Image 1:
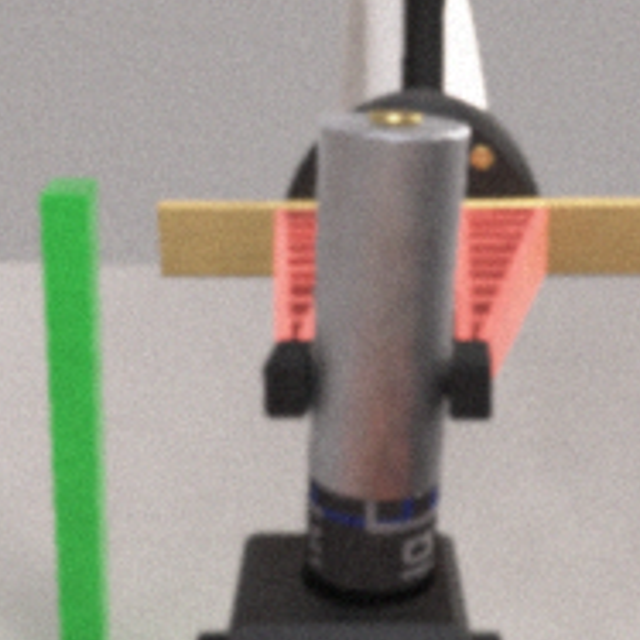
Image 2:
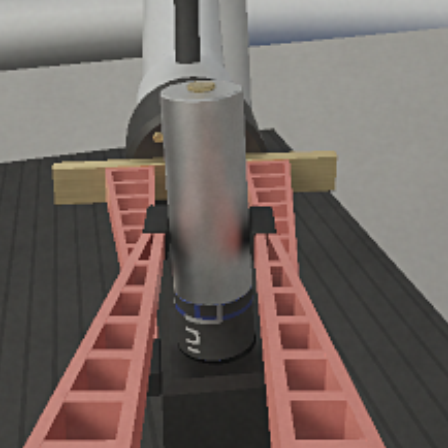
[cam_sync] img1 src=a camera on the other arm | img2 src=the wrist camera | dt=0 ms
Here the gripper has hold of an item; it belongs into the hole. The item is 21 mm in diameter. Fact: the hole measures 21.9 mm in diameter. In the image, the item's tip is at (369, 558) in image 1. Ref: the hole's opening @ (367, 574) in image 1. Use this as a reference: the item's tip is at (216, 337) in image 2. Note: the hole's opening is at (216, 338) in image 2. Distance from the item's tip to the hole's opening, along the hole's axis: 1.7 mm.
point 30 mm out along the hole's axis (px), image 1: (368, 399)
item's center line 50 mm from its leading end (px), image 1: (386, 260)
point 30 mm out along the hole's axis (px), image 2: (216, 239)
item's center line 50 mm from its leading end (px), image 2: (205, 164)
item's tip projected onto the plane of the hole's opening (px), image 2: (216, 342)
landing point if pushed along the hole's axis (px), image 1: (369, 568)
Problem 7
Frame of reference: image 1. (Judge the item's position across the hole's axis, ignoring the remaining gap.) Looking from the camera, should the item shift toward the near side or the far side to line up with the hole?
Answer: Near side
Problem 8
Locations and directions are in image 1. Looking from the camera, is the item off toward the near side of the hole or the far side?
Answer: Far side
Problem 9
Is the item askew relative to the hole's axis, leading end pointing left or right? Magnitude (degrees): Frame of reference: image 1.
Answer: left, 3 degrees
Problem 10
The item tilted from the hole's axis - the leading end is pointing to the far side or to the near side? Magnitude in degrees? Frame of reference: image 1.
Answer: far side, 2 degrees
